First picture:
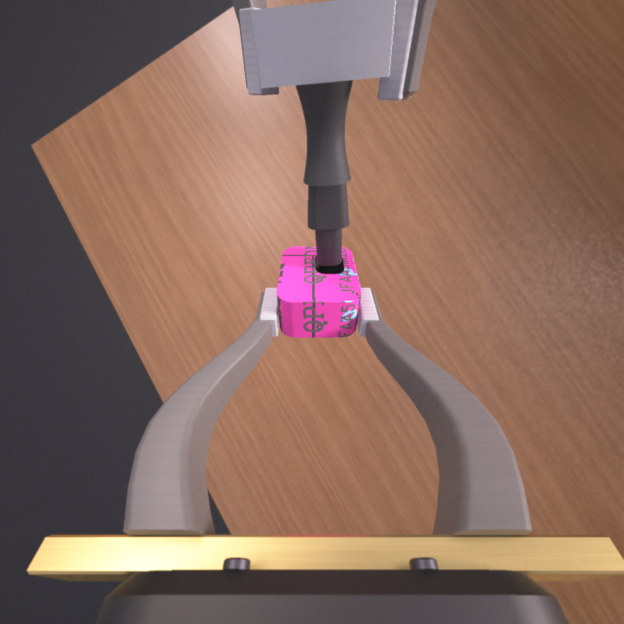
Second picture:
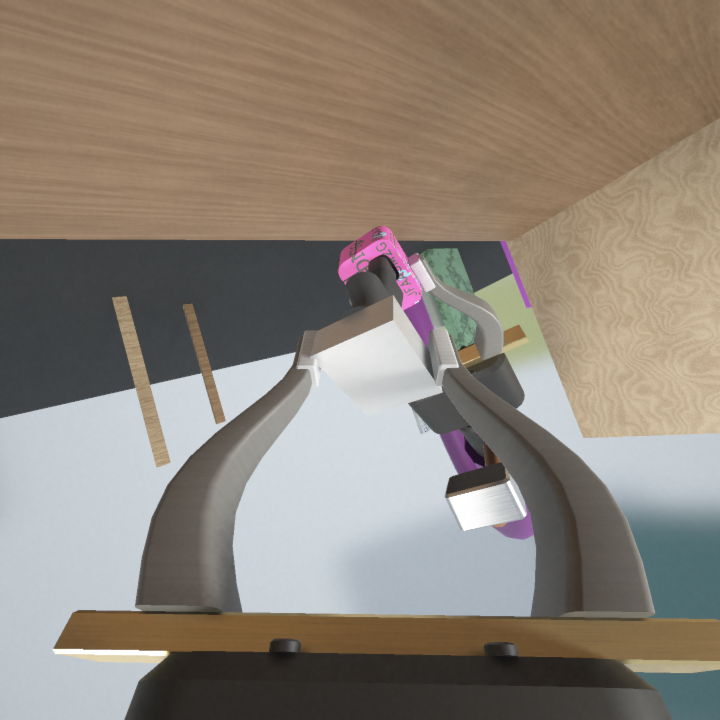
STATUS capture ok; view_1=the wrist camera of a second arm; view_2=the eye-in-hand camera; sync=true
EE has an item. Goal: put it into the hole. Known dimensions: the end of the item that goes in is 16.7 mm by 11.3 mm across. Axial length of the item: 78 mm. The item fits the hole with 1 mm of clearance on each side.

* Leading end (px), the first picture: (329, 256)
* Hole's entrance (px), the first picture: (329, 263)
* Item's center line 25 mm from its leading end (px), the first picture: (327, 203)
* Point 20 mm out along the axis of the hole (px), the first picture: (331, 222)
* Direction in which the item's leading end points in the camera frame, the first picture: [0.07, 0.76, 0.64]
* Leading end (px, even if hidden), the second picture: (382, 270)
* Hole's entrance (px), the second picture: (383, 271)
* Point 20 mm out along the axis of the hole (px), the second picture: (385, 289)
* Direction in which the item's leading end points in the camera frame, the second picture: [0.07, -0.69, 0.72]
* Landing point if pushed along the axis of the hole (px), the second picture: (382, 268)
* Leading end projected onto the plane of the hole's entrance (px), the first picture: (329, 261)
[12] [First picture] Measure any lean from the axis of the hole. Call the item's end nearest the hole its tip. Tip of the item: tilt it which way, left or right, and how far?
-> 4° to the left
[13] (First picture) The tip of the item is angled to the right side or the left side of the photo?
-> It is angled to the right side.
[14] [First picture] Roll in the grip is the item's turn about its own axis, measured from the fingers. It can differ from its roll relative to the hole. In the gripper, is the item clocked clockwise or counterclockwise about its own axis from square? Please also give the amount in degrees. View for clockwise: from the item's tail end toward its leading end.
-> 31° counterclockwise
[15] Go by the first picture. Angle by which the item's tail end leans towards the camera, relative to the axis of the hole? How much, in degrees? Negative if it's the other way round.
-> 0
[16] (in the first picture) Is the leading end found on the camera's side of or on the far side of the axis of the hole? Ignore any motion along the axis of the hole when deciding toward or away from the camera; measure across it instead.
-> Far side
